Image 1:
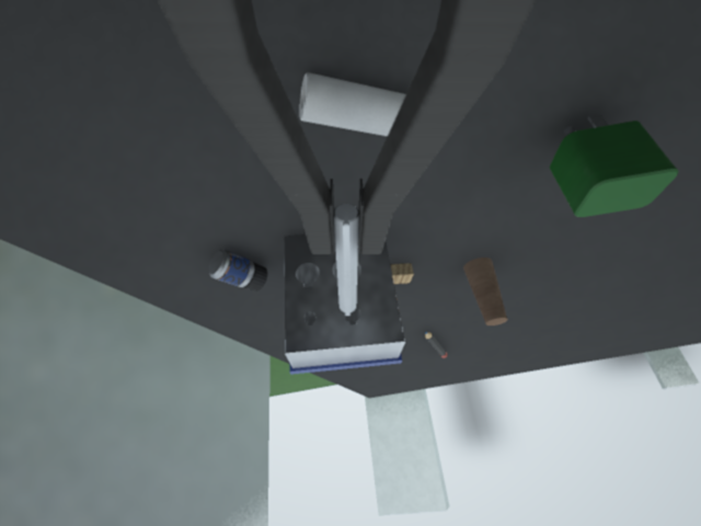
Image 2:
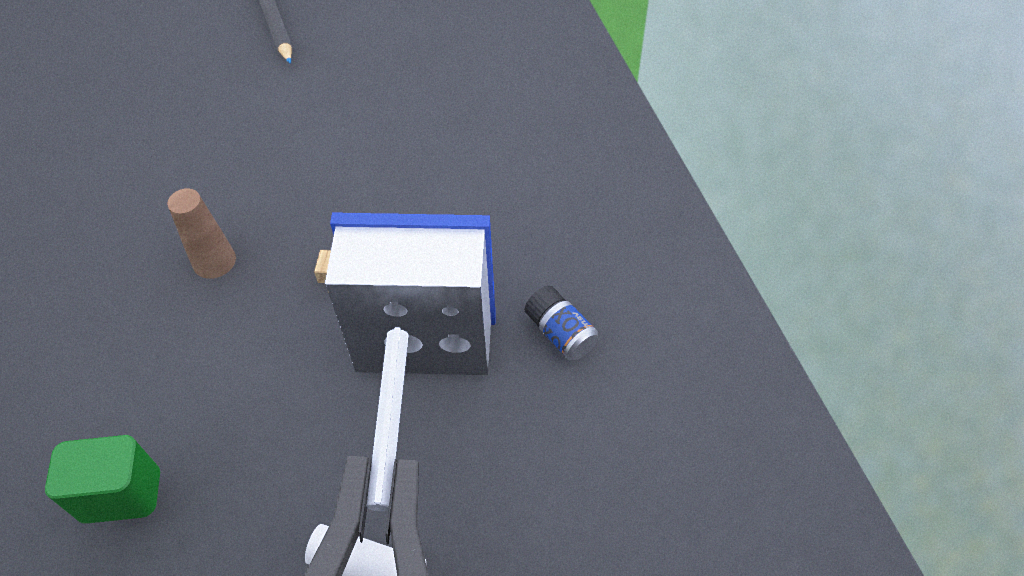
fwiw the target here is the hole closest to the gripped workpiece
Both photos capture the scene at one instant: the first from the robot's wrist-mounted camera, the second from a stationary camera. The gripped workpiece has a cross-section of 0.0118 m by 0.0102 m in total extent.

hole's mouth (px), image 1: (351, 313)
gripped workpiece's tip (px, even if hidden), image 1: (347, 305)
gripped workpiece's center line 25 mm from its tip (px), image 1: (347, 285)
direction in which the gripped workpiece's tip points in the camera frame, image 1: [0.01, 0.54, 0.84]
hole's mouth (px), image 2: (395, 310)
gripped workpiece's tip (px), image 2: (397, 333)
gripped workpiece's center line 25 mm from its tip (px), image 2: (392, 381)
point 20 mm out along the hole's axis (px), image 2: (390, 345)
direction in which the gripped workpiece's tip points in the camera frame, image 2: [0.03, -0.85, 0.52]
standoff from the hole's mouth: 13.2 mm
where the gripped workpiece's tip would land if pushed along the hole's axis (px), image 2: (400, 310)
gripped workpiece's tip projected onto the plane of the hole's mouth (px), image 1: (347, 314)

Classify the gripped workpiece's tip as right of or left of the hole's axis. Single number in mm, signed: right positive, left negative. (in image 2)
2.6

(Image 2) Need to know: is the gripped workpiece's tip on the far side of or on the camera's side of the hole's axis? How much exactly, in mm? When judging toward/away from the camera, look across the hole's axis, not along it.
0.5 mm to the camera's side

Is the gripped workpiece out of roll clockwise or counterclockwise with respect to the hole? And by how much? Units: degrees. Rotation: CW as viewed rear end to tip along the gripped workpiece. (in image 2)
6 degrees clockwise

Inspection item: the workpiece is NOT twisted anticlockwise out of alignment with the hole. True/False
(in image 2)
True

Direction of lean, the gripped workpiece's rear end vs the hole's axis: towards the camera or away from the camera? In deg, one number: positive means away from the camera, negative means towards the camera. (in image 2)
2

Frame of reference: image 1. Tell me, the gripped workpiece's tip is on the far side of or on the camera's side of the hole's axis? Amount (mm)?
0.3 mm to the camera's side
